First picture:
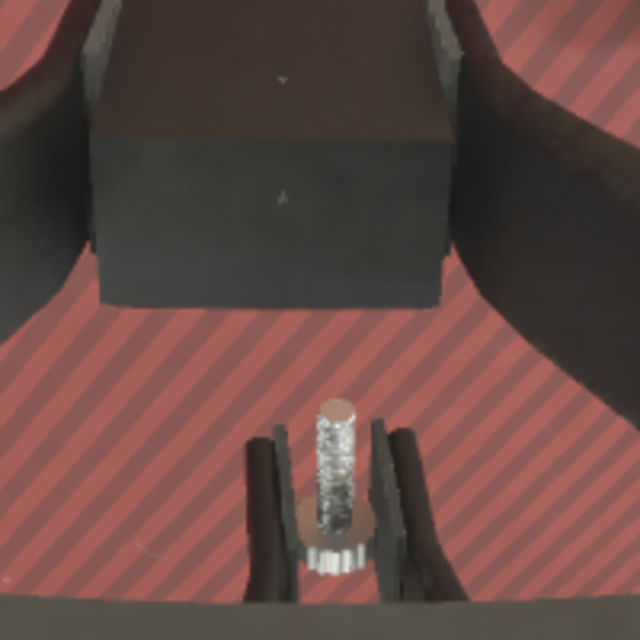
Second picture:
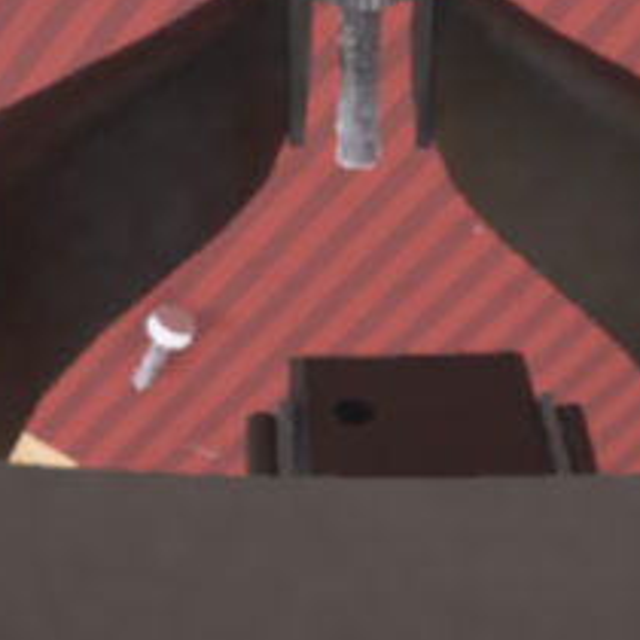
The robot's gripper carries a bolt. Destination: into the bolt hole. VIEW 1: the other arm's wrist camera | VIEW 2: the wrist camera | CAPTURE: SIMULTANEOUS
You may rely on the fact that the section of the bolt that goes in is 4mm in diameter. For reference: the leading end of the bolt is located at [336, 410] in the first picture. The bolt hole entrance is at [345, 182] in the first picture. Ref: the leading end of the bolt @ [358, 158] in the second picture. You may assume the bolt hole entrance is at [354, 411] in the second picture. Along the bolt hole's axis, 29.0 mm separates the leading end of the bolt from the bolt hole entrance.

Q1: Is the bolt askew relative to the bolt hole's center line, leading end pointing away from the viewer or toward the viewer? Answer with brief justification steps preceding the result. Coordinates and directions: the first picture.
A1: Leading end at [336, 410]
20 mm back along its center line: [333, 540]
If it were straight, that would be at [330, 545]
The difference has a component of 5.4 px away from the viewer
At about 6.43 px/mm, that's 5.4 / 6.43 = 0.8 mm
Its back end leans asin(0.8 / 20) = 2° that way, so its leading end points toward the viewer
Answer: toward
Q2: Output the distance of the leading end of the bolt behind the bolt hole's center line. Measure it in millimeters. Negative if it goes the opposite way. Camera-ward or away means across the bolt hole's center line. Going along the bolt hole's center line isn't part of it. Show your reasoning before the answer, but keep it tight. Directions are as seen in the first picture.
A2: The first picture: leading end at [336, 410], bolt hole at [345, 182]
The second picture: leading end at [358, 158], bolt hole at [354, 411]
Let g be the gap along the axis, d the offset away from the first picture's camera, and s the offset to the right in the first picture
s ≈ 0.1 mm
In the first picture it looks 23.3 mm out along the axis: 0.85 g - 0.53 d = 23.3
In the second picture it looks 23.5 mm out along the axis: 0.76 g + 0.64 d - 0.1 s = 23.5
Solving: g = 28.9 mm, d = 2.4 mm
Answer: 2.4
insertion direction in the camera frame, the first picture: [0.00, -0.92, -0.40]
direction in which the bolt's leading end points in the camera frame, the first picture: [-0.02, -0.90, -0.43]
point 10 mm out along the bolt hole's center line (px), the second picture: [357, 335]
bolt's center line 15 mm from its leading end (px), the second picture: [360, 9]
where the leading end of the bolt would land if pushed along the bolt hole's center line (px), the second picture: [349, 396]
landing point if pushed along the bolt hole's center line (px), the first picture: [347, 168]
